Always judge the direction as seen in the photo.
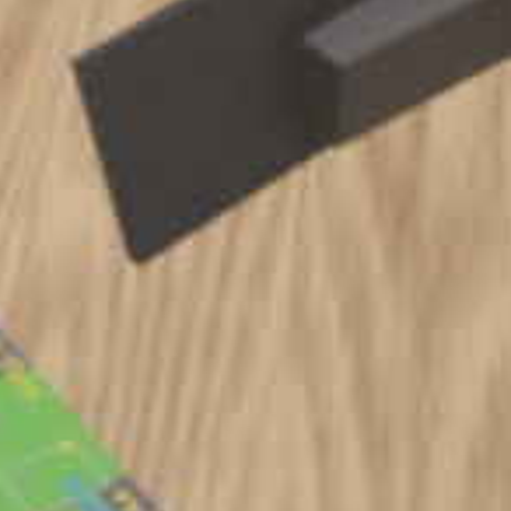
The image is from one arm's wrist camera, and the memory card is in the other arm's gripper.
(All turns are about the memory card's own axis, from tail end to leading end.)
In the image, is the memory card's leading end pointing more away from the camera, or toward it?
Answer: toward

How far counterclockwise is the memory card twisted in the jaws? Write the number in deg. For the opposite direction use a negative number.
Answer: 17

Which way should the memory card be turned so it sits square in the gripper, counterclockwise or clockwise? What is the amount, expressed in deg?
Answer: 17° clockwise
